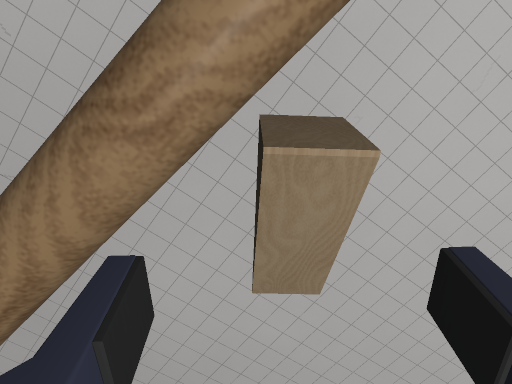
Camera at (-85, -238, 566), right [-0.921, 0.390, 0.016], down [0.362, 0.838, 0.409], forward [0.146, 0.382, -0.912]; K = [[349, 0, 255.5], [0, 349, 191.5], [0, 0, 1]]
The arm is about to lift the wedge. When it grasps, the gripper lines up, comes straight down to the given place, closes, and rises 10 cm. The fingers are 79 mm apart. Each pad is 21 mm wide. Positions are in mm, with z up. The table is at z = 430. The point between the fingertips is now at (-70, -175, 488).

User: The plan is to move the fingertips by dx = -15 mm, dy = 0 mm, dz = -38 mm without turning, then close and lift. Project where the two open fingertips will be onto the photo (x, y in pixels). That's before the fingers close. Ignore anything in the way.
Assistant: (211, 206) and (422, 201)

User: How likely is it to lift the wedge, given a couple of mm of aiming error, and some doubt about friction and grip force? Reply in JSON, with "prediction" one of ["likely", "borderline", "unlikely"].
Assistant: {"prediction": "likely"}

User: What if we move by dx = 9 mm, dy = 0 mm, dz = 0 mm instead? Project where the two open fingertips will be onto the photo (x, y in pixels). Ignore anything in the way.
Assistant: (122, 296) and (401, 289)

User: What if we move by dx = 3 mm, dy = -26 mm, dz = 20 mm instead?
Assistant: (43, 261) and (438, 250)
